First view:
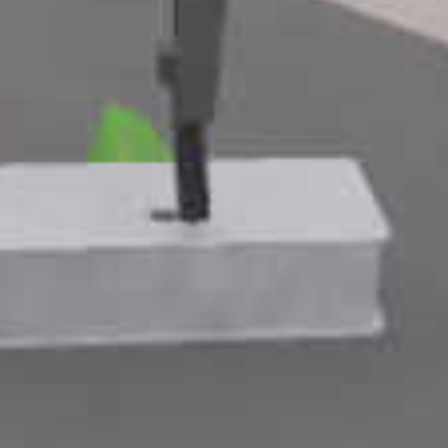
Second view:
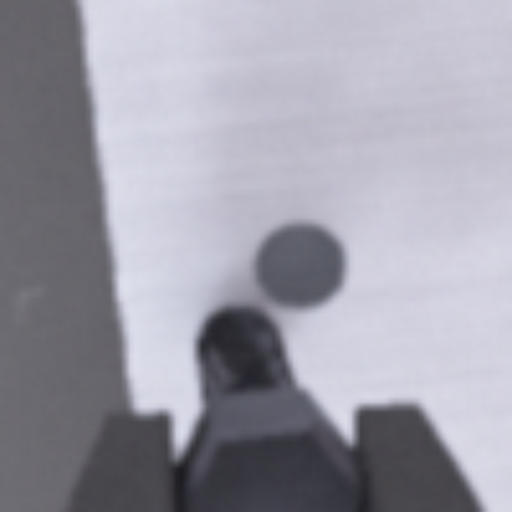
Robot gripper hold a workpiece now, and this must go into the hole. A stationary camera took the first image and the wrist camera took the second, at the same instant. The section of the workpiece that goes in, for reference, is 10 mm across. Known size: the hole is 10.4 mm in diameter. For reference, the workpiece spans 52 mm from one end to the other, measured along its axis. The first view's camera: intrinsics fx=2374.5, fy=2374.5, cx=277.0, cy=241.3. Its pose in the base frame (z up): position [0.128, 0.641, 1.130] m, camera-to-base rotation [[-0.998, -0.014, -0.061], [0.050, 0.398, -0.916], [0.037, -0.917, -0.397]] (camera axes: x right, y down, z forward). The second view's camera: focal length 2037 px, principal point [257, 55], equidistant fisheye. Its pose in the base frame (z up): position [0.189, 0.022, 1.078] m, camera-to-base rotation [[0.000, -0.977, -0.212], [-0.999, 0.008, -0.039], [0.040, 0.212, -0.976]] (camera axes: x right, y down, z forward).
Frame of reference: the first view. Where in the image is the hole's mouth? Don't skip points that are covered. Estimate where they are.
[164, 214]
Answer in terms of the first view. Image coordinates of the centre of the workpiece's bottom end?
[194, 217]
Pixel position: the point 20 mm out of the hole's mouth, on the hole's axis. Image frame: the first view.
[165, 150]
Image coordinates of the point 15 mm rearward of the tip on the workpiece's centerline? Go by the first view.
[191, 168]
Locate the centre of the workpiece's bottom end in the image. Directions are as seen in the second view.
[238, 345]
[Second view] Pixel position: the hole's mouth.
[300, 267]
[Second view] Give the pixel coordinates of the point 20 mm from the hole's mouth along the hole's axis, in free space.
[312, 328]
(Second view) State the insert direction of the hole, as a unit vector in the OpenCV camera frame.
[-0.04, -0.21, 0.98]
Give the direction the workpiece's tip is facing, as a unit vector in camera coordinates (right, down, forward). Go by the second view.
[-0.07, -0.14, 0.99]
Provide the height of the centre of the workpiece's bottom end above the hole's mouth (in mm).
2.2
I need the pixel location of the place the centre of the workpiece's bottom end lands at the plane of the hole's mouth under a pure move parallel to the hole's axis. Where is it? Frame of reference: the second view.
[238, 338]
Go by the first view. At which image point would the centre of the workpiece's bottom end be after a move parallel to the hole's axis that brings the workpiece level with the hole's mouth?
[193, 224]
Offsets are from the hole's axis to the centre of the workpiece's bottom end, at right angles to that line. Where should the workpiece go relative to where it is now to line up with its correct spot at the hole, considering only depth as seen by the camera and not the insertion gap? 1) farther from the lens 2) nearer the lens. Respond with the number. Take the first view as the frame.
1
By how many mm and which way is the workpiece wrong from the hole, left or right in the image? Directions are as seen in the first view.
8.5 mm right
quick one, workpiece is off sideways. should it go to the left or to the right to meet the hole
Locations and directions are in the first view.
to the left
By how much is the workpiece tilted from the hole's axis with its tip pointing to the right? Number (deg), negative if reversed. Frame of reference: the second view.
-2
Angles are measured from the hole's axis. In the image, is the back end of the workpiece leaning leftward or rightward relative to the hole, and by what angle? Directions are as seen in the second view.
Rightward, 2°
